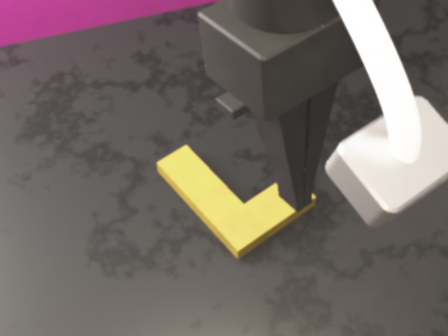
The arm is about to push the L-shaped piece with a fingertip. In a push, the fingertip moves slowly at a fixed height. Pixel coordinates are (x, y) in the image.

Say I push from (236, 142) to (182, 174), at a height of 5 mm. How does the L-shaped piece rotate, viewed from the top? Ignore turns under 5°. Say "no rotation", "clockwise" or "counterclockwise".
counterclockwise
